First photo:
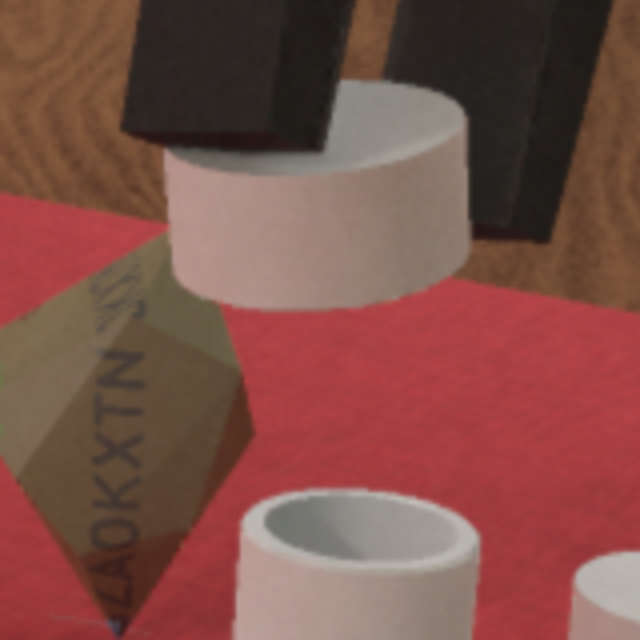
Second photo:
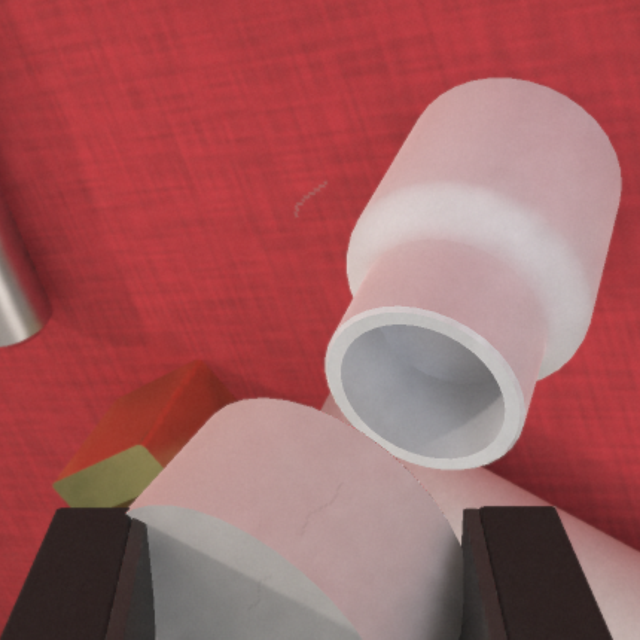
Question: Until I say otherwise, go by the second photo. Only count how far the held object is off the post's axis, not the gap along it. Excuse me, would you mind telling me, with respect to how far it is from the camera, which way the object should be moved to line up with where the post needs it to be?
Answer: Farther from the camera
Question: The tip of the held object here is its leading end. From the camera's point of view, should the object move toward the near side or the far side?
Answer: Toward the far side.
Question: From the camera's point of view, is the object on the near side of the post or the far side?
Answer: The near side.
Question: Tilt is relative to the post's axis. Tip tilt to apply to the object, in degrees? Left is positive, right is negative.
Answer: +9°
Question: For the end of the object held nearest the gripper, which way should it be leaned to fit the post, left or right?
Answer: right
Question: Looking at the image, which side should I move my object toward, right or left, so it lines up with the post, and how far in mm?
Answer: Right, 3.1 mm
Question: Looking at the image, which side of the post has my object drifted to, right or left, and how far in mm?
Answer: Left, 3.1 mm
